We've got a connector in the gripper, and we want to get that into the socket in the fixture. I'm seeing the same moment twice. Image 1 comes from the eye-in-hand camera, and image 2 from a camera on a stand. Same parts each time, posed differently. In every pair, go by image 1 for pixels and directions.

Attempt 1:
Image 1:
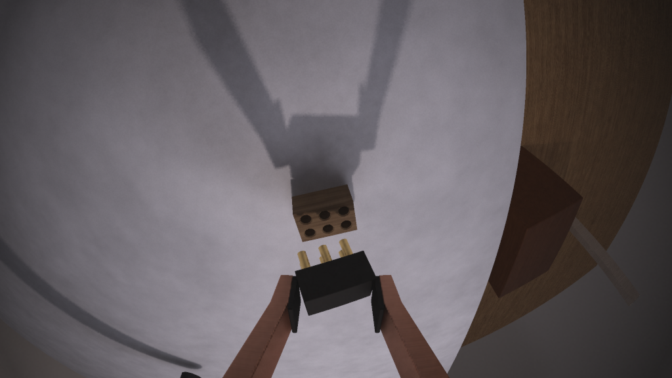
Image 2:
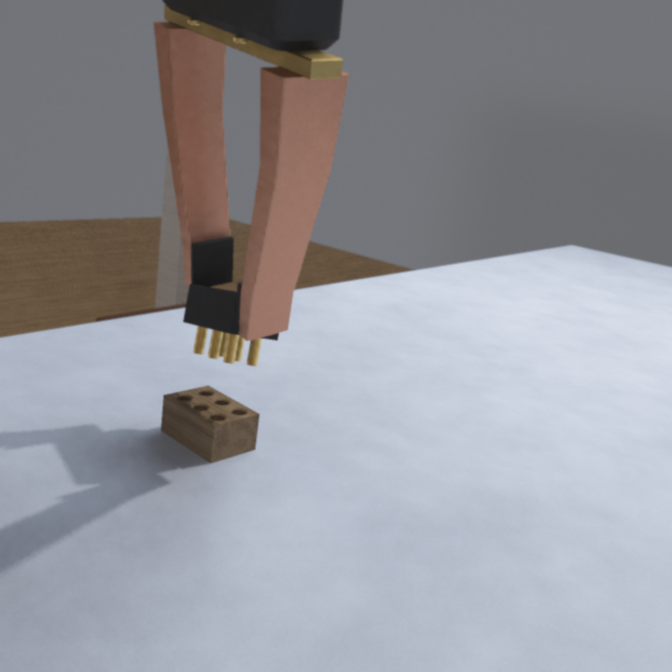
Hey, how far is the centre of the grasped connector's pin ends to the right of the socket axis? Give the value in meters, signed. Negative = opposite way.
-0.0056

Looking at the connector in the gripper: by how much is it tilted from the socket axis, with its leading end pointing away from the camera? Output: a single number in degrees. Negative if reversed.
-13

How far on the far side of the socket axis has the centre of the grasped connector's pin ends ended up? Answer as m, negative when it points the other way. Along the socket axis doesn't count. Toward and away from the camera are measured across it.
0.0004

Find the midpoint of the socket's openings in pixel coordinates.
[326, 222]

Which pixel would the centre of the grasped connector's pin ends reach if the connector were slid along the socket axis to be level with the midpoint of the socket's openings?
[317, 224]

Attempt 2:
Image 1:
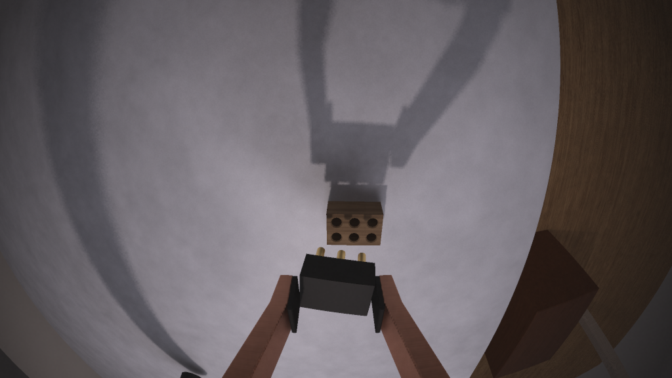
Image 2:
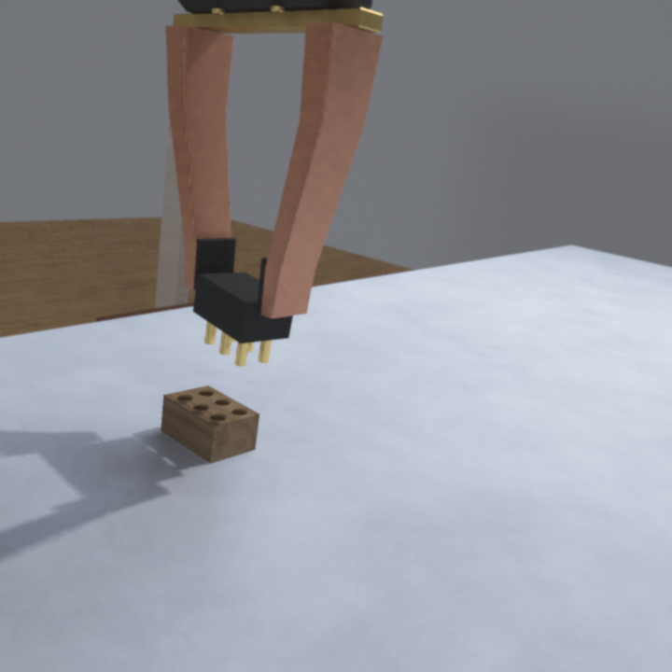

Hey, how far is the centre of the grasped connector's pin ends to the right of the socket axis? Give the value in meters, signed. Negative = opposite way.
-0.0087

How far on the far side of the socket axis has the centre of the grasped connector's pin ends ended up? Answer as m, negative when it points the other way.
0.0034

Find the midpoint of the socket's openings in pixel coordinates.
[354, 230]

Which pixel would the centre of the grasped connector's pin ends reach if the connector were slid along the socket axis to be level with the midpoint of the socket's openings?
[341, 234]

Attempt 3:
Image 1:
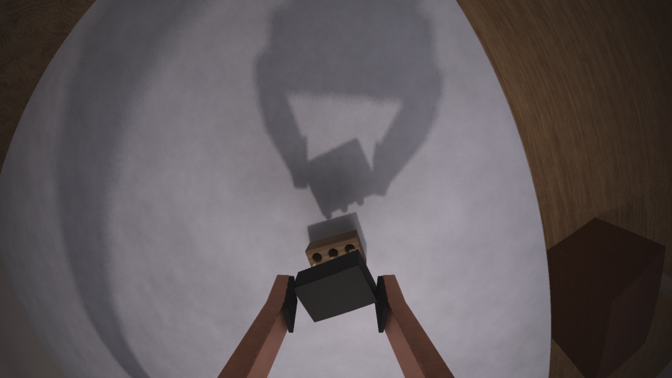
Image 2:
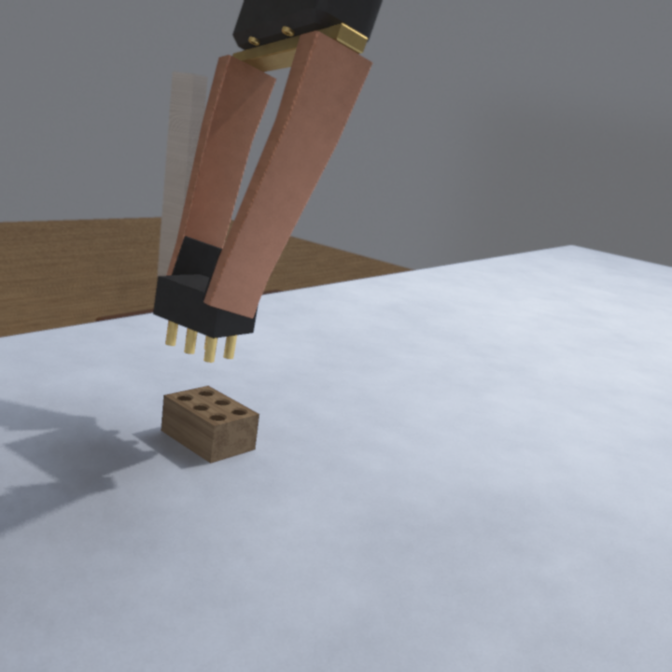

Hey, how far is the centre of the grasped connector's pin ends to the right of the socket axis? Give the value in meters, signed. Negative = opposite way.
0.0027

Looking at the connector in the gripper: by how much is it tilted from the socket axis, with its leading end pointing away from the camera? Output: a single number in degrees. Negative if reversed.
-3

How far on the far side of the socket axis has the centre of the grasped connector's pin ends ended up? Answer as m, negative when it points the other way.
-0.0071

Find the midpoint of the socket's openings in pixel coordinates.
[335, 260]

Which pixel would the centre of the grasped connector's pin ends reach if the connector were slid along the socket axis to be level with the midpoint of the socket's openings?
[341, 252]

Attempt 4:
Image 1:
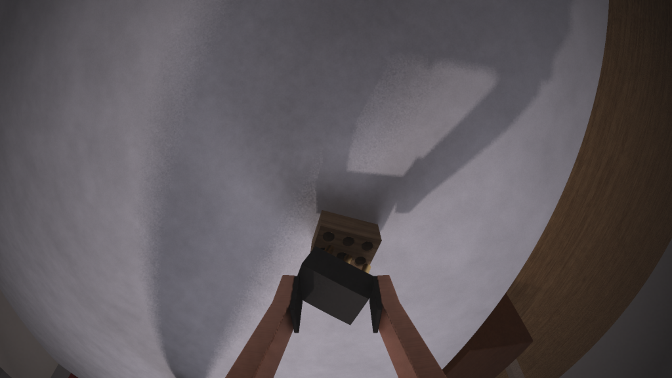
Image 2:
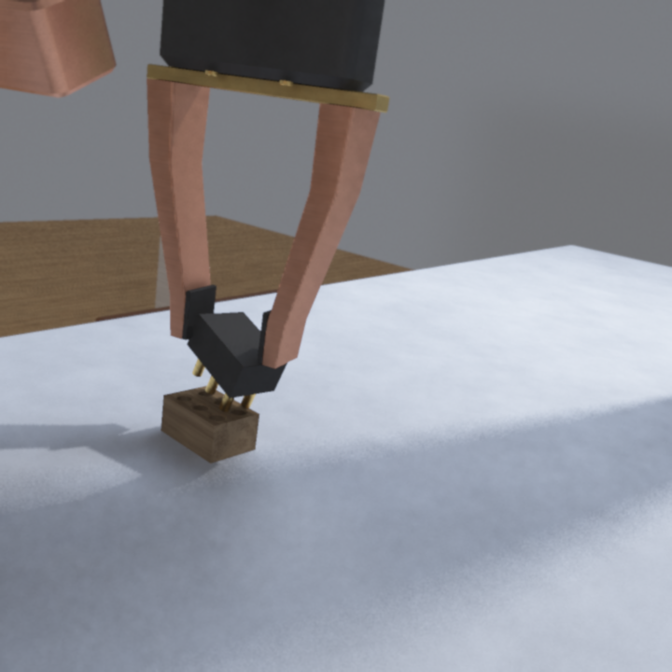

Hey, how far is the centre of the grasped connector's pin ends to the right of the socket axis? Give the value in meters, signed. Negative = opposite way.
-0.0003

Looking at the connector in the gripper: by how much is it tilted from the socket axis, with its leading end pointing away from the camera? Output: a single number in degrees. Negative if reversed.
6

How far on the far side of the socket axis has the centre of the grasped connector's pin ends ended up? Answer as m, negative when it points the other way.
0.0069

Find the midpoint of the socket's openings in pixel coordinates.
[345, 250]

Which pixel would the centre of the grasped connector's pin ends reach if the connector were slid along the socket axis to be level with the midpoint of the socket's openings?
[344, 258]
